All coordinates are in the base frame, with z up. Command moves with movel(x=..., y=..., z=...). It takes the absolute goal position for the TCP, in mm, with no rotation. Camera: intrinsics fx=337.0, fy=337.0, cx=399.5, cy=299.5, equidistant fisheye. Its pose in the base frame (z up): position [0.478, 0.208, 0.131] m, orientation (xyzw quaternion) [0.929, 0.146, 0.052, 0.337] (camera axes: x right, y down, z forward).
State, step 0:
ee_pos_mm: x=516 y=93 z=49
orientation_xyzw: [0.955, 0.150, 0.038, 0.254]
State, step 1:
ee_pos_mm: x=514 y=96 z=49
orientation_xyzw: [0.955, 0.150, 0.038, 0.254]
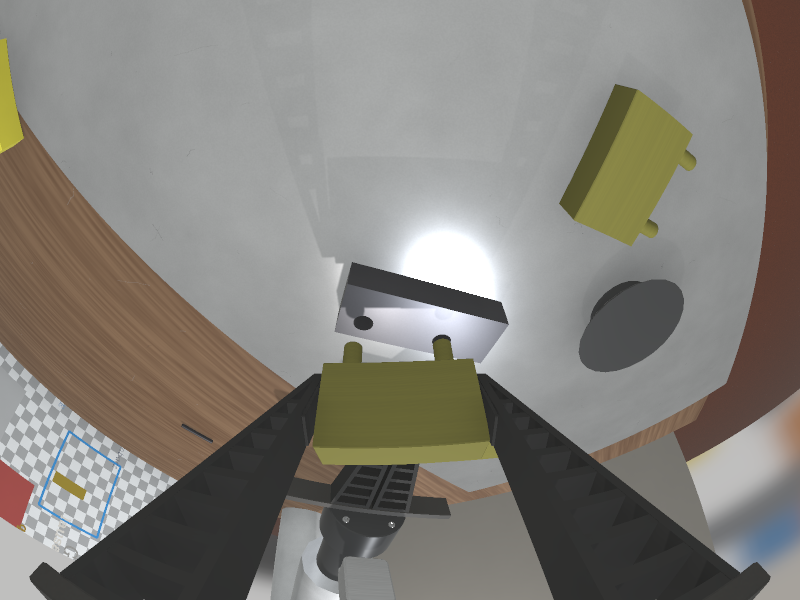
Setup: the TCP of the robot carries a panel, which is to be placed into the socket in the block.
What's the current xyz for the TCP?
x=514 y=96 z=49
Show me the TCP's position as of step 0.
x=516 y=93 z=49
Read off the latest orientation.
[0.955, 0.150, 0.038, 0.254]
